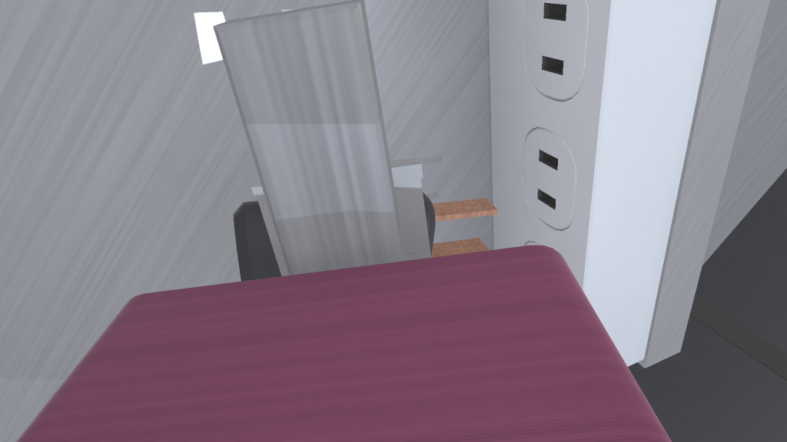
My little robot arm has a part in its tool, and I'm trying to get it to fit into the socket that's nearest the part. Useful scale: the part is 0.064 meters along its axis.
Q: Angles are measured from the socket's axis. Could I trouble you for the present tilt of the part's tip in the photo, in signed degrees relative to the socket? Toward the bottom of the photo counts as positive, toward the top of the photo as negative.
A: +10°

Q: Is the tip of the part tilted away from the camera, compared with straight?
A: Yes

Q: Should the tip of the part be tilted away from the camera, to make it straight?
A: No

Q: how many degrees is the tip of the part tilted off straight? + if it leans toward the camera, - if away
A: -3°

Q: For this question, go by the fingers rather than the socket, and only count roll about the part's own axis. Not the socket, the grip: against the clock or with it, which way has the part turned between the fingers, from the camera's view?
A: with

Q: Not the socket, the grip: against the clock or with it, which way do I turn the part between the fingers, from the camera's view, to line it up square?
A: against

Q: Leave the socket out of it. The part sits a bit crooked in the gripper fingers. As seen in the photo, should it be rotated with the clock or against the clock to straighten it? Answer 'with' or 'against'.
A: against

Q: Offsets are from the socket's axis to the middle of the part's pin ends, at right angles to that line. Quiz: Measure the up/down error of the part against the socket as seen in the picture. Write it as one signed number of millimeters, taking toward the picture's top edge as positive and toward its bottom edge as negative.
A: -7 mm

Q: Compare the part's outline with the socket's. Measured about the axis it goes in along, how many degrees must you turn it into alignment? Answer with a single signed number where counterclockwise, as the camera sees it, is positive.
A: +4 degrees

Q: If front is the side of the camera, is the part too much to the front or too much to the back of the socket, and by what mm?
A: Too much to the front, 3 mm.

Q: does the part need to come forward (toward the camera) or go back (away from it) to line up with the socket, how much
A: back, 3 mm

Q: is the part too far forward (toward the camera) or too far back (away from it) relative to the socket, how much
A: too far forward, 3 mm
